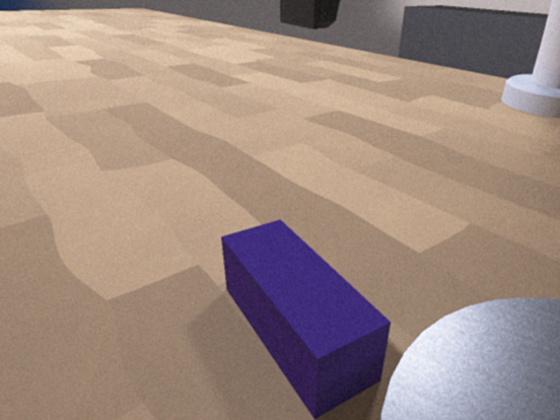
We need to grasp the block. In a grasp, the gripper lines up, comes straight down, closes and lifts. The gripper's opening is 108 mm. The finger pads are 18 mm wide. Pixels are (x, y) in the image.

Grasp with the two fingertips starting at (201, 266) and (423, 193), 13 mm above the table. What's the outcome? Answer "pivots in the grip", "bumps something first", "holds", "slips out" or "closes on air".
slips out
